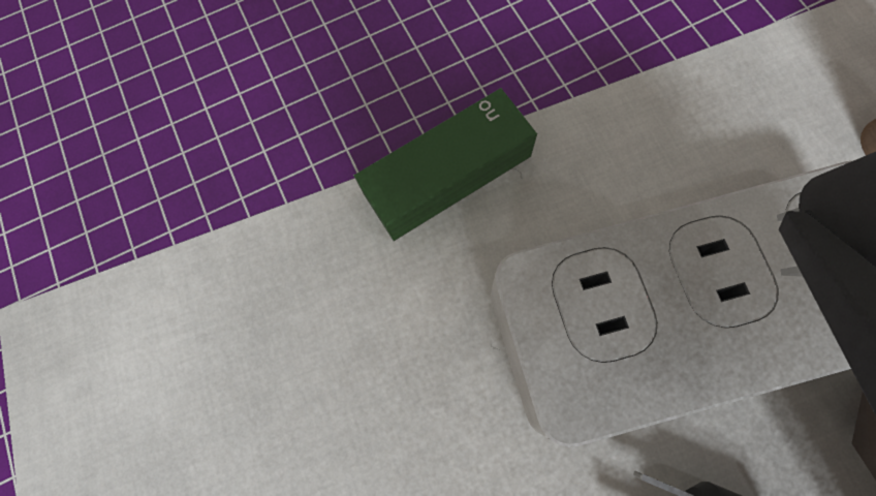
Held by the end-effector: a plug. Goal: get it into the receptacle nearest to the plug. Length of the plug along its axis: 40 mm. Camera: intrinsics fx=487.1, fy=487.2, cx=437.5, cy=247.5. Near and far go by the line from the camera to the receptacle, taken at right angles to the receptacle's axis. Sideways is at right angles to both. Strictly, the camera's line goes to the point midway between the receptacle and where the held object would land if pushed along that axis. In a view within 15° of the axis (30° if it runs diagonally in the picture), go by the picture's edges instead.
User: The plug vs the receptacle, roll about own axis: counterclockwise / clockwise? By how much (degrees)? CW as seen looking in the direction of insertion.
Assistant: Clockwise, 18°

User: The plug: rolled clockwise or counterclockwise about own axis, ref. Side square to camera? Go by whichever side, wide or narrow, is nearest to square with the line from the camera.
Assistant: Clockwise

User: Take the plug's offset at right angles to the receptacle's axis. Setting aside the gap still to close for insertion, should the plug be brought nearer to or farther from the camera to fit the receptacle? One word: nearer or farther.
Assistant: nearer

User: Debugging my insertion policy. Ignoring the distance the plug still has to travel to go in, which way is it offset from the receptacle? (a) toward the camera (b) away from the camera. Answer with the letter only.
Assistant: b

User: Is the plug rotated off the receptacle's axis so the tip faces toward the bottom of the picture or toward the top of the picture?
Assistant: Up

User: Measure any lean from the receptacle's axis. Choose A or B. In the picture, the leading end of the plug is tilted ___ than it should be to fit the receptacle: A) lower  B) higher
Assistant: B

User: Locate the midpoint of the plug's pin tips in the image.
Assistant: (791, 245)

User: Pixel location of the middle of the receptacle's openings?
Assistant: (722, 269)

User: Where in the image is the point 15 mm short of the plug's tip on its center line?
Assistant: (843, 233)

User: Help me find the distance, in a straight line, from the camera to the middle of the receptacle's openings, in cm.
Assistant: 15.3 cm

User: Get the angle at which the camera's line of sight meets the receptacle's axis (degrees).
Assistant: 30°

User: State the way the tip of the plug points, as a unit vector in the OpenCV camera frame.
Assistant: [0.03, 0.16, 0.99]

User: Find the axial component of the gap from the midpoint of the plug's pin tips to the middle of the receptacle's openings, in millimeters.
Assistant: 19.9 mm

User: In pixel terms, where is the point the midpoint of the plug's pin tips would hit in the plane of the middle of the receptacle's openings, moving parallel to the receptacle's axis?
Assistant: (744, 266)

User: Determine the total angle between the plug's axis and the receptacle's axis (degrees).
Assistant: 7°

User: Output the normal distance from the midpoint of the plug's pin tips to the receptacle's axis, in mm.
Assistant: 5.8 mm
